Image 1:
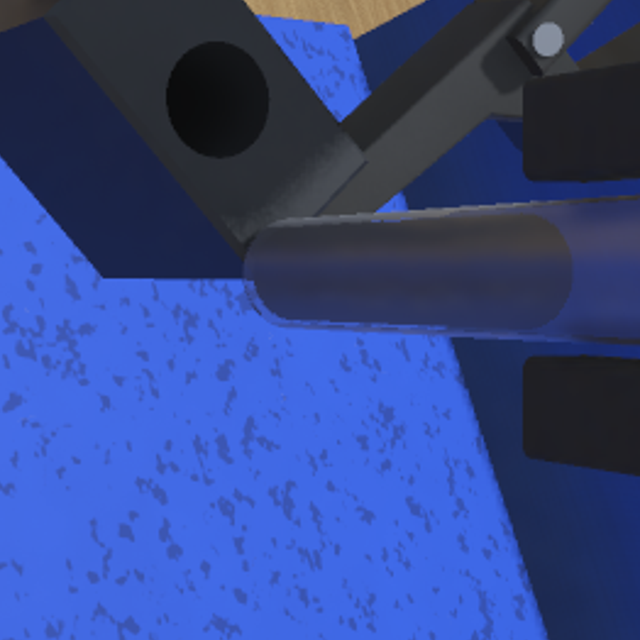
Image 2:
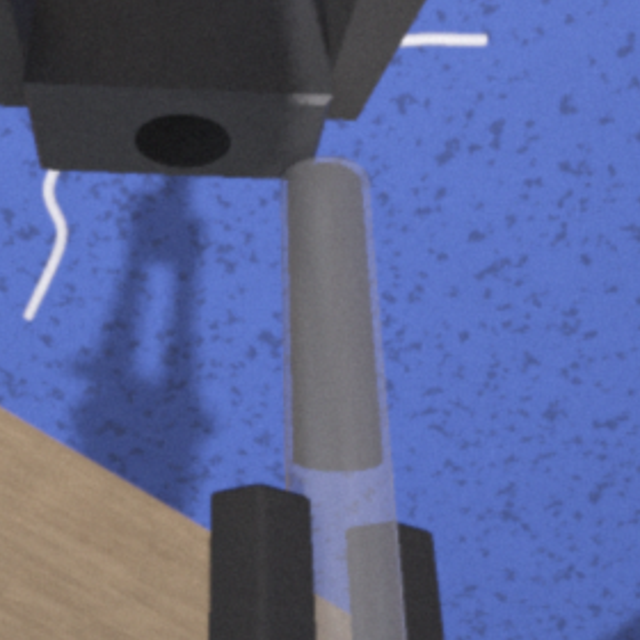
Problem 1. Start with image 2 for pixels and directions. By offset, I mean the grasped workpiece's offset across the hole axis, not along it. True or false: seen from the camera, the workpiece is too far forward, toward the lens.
False

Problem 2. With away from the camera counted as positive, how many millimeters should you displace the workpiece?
-10 mm

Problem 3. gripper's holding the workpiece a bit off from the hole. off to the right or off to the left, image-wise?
to the right

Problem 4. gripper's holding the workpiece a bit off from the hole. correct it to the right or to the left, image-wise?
to the left

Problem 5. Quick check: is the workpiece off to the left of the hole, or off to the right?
It's off to the right.
